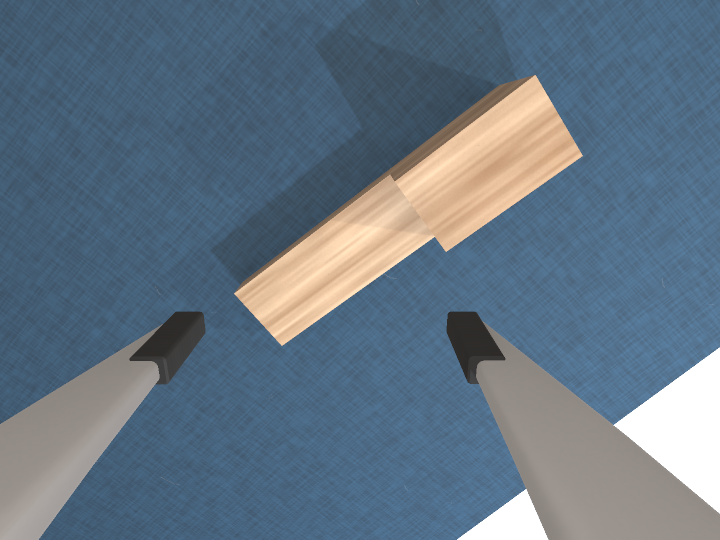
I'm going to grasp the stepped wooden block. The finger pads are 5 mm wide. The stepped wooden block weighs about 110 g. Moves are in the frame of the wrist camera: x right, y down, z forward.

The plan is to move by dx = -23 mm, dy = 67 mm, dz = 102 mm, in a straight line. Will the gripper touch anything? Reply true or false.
false
